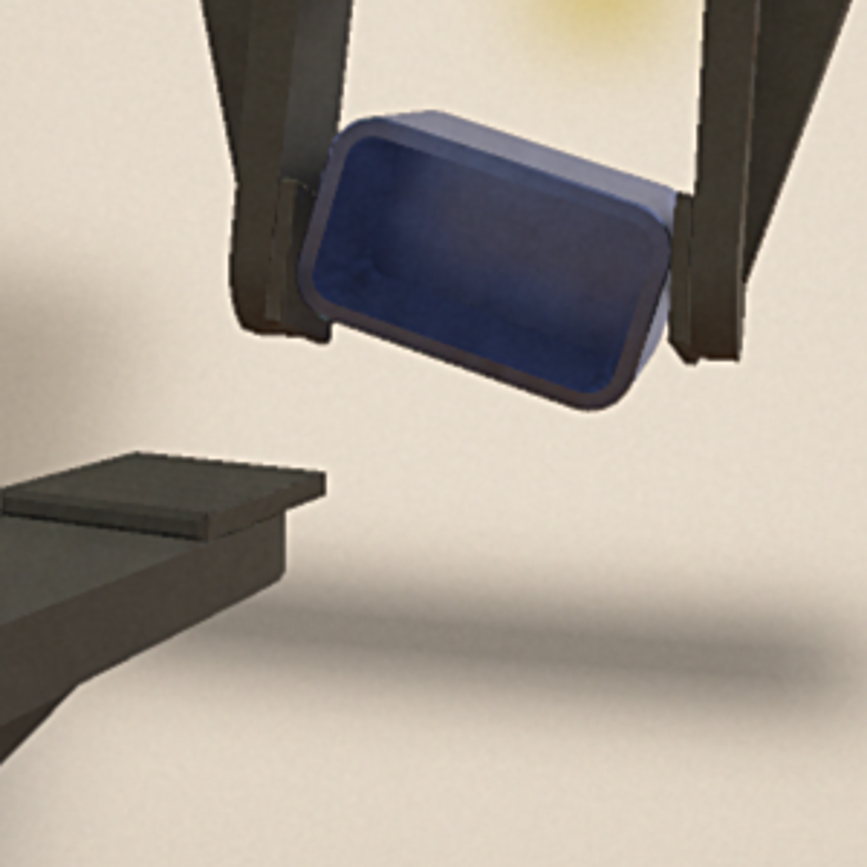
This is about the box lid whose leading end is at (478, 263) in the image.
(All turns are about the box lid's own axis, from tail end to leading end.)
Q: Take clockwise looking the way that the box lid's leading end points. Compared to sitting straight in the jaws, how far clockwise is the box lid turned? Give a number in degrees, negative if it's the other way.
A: -17
